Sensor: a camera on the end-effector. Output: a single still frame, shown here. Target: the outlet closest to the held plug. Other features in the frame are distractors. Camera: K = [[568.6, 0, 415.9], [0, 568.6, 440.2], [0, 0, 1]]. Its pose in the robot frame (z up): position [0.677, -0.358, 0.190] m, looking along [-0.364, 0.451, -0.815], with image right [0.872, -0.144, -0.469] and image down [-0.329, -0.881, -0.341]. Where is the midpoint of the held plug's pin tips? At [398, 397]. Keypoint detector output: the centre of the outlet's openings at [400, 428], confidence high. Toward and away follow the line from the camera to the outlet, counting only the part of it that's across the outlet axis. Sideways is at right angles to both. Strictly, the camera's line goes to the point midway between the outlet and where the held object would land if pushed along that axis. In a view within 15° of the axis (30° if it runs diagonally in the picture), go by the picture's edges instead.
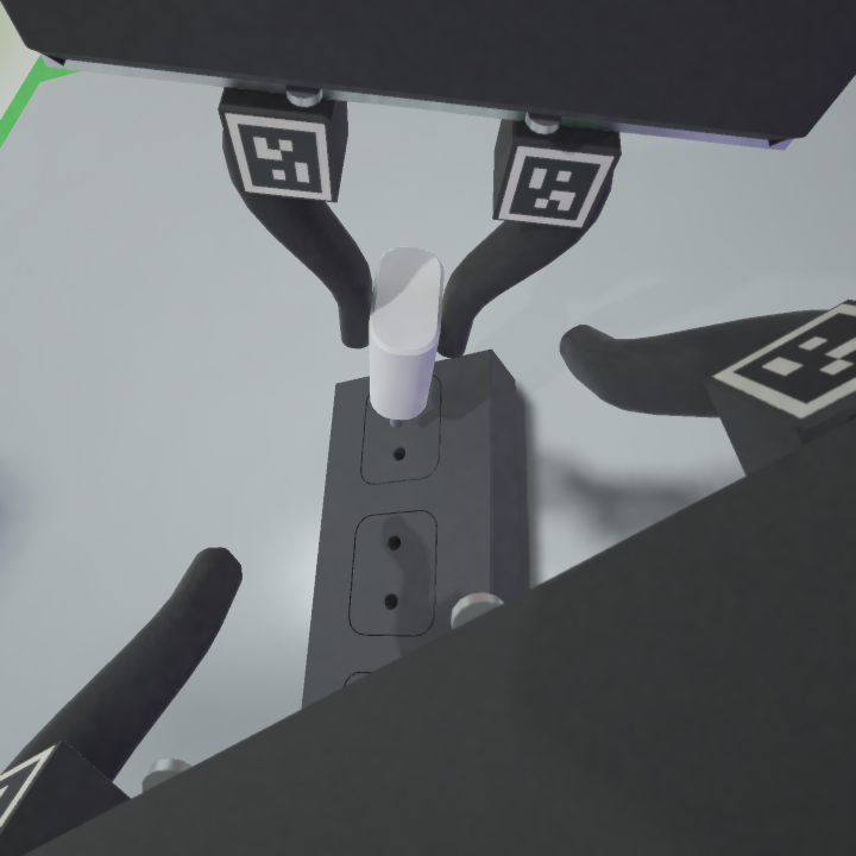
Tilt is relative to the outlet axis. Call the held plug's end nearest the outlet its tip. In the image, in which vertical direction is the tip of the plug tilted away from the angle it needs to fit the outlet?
Down
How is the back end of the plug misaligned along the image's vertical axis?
Tilted up
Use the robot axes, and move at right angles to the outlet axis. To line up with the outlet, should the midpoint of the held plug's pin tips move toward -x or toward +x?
-x
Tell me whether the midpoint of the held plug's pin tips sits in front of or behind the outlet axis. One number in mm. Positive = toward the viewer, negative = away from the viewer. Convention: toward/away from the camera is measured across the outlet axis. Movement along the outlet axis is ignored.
2
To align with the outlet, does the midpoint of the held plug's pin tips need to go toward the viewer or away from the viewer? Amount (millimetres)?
away, 2 mm
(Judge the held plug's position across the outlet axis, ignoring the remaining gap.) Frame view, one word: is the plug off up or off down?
up
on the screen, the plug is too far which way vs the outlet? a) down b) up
b
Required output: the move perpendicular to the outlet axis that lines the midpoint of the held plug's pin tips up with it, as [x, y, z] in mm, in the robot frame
[-8.1, -3.2, 0.0]
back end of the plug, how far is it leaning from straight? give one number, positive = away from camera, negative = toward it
-25°
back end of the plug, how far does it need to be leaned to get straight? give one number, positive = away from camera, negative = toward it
+25°
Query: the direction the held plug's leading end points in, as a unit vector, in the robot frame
[-0.52, 0.09, -0.85]
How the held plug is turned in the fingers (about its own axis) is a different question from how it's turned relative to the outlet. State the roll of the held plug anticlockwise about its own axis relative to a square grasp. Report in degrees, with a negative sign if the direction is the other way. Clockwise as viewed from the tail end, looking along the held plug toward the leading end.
0
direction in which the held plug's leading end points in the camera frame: [-0.07, 0.38, 0.92]
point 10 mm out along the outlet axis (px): [386, 418]
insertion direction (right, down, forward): [0.47, 0.34, 0.82]
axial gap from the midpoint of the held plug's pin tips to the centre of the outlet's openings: 15 mm
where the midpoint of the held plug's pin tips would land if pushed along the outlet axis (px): [418, 413]
